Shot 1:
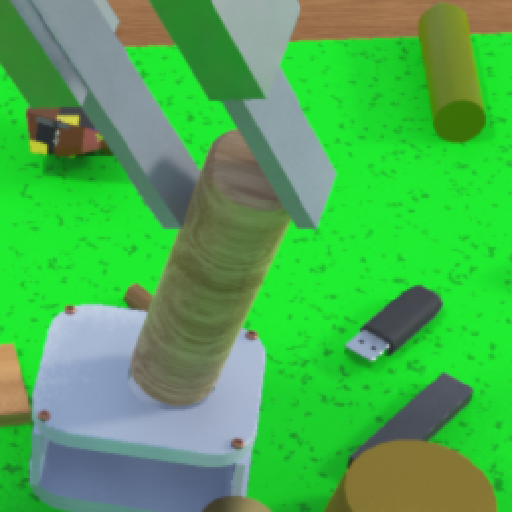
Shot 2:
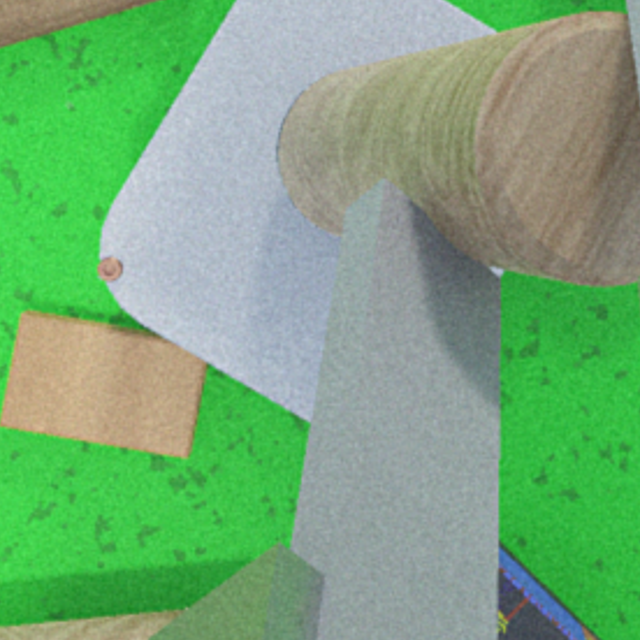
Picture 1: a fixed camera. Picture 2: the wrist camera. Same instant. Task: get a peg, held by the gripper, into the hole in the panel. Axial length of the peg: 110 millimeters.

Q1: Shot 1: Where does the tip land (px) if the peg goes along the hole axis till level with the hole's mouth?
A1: (172, 379)
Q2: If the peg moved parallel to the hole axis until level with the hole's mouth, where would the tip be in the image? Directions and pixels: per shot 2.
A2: (362, 152)
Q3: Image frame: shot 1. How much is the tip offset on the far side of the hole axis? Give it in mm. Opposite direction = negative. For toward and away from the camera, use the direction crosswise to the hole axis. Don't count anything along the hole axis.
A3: 0.0
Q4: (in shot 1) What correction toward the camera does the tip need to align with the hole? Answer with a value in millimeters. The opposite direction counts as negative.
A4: 0.0
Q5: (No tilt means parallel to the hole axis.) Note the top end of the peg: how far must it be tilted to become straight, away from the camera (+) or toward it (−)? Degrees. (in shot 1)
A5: 12.7°
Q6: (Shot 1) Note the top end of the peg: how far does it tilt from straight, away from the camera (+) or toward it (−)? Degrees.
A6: -12.7°
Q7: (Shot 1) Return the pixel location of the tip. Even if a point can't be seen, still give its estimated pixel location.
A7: (172, 371)
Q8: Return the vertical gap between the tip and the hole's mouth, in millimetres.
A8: 3.5 mm
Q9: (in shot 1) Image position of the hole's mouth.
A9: (171, 379)
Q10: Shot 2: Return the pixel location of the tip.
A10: (361, 153)
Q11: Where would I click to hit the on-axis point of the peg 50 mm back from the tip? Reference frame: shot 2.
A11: (447, 151)
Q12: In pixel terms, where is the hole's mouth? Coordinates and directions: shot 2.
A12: (362, 153)
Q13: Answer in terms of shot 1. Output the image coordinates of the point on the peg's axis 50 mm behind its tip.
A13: (208, 285)
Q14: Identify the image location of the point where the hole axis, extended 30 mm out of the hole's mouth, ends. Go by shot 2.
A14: (357, 159)
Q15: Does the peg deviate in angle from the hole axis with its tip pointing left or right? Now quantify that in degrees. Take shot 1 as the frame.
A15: Left, 9.1°
